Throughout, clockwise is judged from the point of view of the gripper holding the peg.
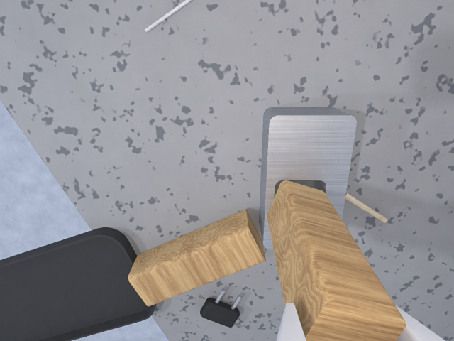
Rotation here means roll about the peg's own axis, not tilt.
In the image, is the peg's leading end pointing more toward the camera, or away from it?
away
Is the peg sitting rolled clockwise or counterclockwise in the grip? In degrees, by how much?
clockwise, 17°
